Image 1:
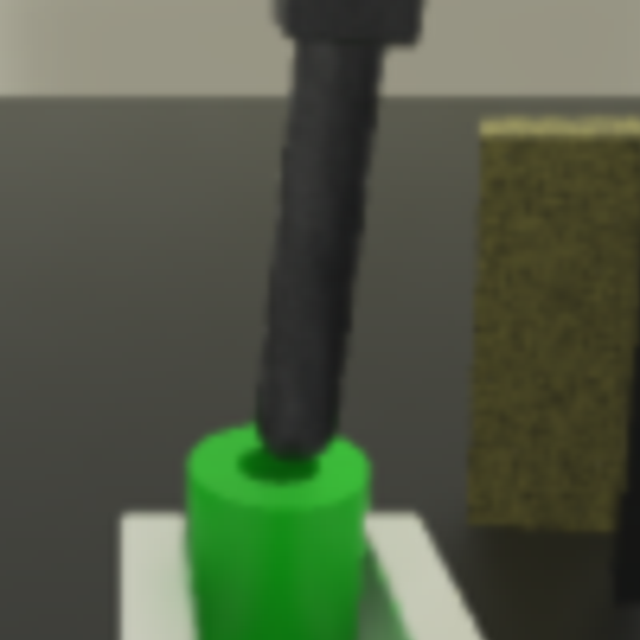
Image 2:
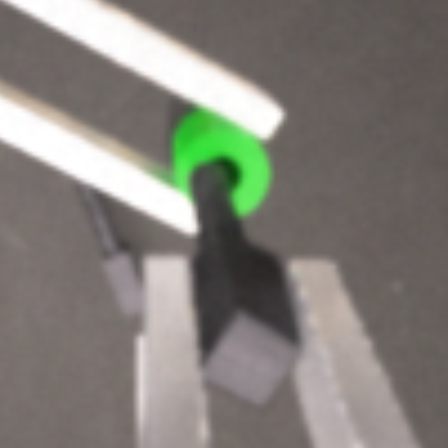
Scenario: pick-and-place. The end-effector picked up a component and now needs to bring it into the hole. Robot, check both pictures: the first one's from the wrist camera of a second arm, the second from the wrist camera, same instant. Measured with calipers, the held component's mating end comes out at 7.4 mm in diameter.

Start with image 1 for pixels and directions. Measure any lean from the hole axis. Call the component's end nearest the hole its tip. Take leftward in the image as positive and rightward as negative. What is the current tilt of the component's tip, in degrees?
4°

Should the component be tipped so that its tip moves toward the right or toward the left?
Its tip should move toward the right.

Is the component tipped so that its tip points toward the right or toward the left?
Its tip points toward the left.

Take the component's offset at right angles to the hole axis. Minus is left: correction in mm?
-1 mm

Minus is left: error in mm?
1 mm

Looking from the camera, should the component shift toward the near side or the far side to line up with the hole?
Far side

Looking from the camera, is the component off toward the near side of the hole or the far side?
Near side

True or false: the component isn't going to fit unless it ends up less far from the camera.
False

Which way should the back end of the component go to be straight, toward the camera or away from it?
Toward the camera, by 5°.

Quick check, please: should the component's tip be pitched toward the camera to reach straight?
No
